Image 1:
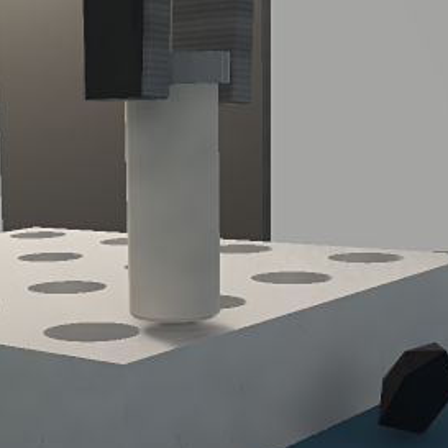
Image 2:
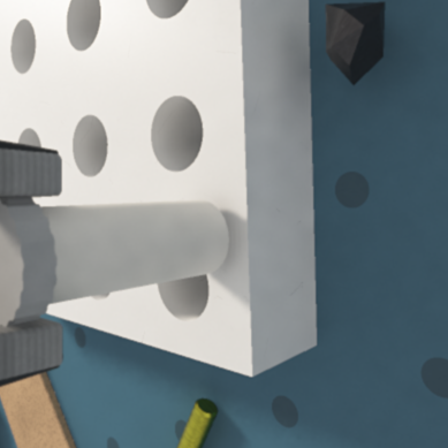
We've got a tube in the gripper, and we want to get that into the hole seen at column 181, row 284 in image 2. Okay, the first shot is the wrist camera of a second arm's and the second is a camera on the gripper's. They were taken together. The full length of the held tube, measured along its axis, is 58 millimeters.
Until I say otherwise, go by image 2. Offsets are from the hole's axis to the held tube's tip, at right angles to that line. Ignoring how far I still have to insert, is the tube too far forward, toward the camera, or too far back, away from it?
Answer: It's too far forward.

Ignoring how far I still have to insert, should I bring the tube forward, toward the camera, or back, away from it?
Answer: I should bring it back.

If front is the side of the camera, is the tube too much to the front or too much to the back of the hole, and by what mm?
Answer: Too much to the front, 14.8 mm.

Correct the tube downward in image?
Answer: Yes

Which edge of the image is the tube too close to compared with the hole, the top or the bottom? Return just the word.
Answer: top

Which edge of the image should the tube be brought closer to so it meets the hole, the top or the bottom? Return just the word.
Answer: bottom
